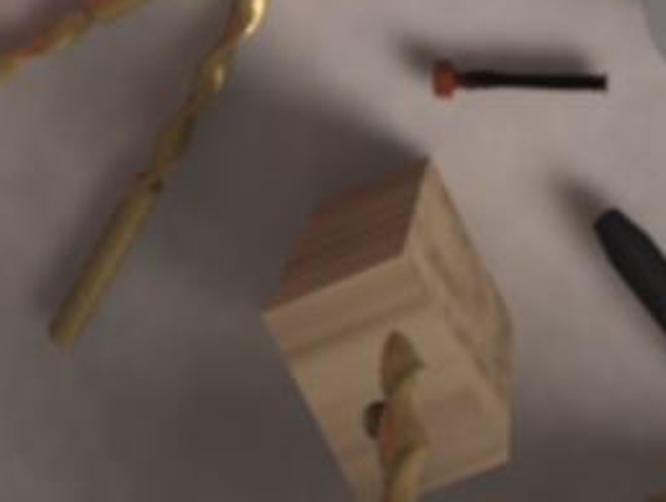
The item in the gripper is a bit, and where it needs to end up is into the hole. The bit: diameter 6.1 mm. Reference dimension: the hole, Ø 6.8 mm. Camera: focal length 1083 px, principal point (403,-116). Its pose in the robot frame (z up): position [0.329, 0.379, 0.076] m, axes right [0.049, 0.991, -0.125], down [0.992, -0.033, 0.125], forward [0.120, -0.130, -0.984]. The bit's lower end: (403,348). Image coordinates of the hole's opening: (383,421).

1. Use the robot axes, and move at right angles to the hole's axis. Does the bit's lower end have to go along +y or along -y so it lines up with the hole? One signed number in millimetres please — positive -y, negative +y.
6.4
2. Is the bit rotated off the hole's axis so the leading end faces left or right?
left
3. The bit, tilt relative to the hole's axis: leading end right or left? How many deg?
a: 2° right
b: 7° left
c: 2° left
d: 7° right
b
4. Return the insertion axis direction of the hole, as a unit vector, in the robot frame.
[0.00, 0.00, -1.00]
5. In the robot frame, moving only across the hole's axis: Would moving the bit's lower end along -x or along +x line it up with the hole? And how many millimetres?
22.1 mm +x
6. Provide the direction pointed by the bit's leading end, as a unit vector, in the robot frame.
[0.01, -0.13, -0.99]
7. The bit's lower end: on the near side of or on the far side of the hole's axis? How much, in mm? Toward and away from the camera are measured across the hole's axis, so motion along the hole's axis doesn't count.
23.0 mm to the near side
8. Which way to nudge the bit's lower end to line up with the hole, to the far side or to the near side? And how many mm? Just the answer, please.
23.0 mm to the far side
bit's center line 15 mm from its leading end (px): (403,417)
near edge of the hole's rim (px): (387,401)
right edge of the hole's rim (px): (404,427)
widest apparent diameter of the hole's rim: 46 px
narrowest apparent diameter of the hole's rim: 41 px
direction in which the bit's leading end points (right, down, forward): [0.00, -0.11, 0.99]
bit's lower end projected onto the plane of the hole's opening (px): (418,283)
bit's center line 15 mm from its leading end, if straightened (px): (387,418)
